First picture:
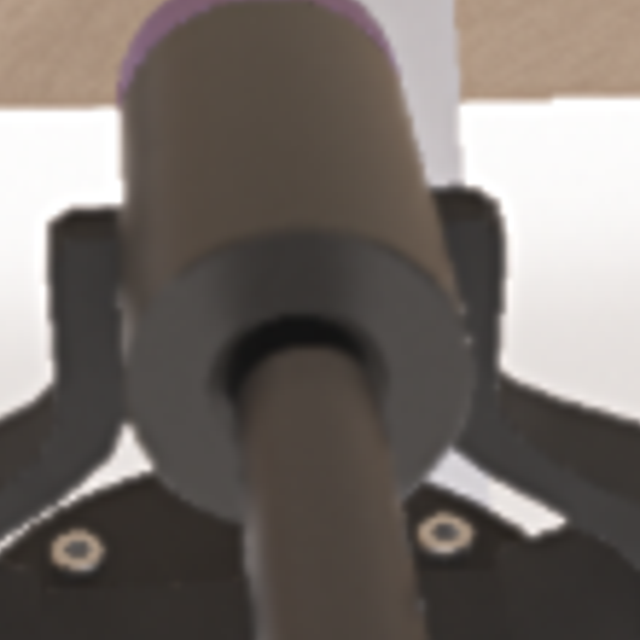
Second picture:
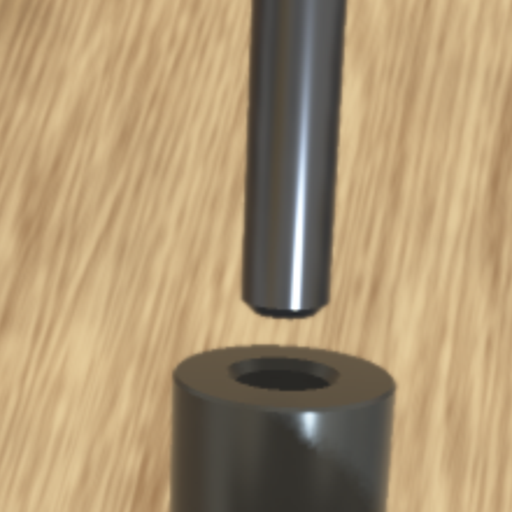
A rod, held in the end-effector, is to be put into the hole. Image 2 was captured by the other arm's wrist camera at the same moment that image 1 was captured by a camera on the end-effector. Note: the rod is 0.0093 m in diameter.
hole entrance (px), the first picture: [298, 386]
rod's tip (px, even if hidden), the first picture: [306, 402]
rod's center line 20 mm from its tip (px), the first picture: [331, 575]
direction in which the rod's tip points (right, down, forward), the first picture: [0.01, -0.49, 0.87]
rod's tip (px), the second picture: [284, 311]
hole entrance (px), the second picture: [283, 373]
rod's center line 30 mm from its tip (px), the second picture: [298, 13]
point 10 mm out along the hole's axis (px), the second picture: [287, 279]
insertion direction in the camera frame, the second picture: [-0.01, 0.97, 0.25]
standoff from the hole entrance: 6.1 mm
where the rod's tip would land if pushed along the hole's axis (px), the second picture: [281, 367]
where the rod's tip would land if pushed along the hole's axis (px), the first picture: [299, 356]
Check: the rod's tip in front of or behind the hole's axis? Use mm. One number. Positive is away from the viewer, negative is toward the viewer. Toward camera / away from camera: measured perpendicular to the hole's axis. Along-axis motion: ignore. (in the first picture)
-2.2
